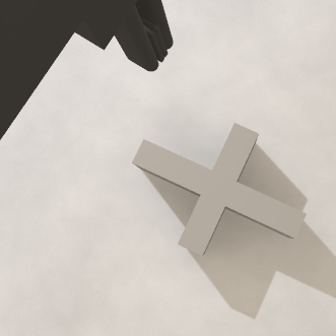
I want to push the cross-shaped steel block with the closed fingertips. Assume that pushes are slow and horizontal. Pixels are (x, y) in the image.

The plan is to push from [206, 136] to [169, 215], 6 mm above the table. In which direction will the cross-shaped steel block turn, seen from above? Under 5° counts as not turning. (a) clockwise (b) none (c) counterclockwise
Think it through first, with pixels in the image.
In the image, it goes mostly down.
The center of mass is at [219, 190].
The push's line passes left of the center of mass.
Pushing down, left of the center of mass, turns it counterclockwise.
Answer: c
